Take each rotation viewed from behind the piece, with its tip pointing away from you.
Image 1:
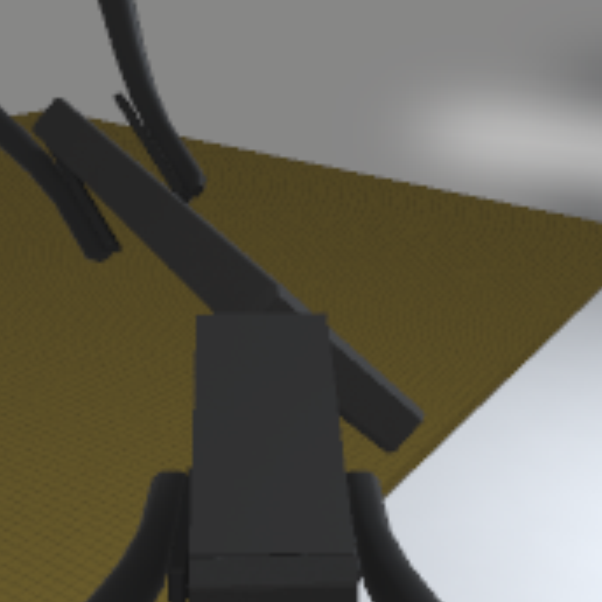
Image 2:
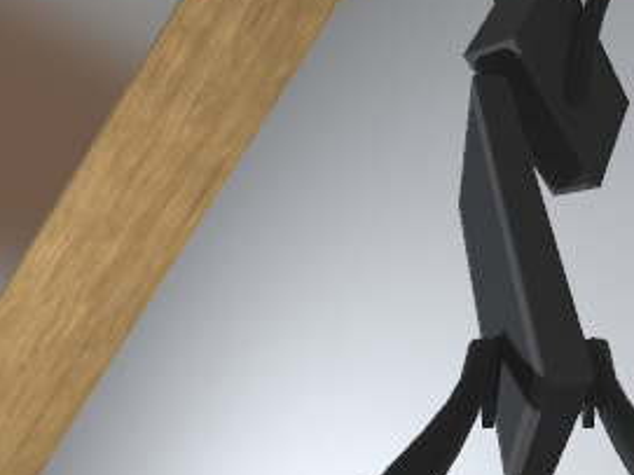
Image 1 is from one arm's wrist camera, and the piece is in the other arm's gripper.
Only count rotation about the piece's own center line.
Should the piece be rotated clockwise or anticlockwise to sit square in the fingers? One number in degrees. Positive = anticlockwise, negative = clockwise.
+11
